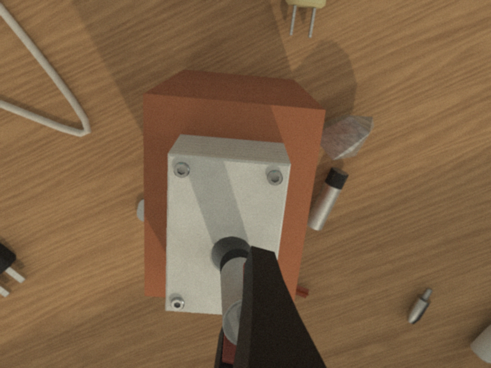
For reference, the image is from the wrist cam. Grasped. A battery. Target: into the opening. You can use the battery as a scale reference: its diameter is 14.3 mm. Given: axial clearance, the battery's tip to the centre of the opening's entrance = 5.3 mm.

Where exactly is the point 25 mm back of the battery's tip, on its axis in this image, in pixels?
[242, 289]

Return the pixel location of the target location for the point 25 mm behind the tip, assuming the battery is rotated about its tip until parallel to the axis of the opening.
[236, 307]

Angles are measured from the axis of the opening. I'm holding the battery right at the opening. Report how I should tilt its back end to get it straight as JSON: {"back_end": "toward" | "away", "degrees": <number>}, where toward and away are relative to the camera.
{"back_end": "away", "degrees": 16}

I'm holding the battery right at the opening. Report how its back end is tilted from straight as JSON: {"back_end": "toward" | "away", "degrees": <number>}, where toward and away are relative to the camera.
{"back_end": "toward", "degrees": 16}

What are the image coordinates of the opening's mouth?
[231, 255]

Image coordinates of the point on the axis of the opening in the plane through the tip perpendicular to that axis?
[231, 262]

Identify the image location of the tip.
[237, 265]

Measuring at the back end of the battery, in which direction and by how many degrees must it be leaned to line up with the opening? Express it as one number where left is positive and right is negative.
+4°

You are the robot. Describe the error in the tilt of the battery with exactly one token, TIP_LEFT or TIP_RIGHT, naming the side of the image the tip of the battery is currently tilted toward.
TIP_LEFT

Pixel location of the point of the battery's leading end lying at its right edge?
[255, 266]

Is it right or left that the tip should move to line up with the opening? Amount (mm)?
Left, 3 mm

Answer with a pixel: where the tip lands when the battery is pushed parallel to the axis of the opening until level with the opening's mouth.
[237, 258]

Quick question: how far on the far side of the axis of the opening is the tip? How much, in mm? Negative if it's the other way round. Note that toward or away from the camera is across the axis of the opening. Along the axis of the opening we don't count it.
1

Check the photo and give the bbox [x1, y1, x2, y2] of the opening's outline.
[210, 237, 252, 273]

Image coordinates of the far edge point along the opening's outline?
[230, 273]
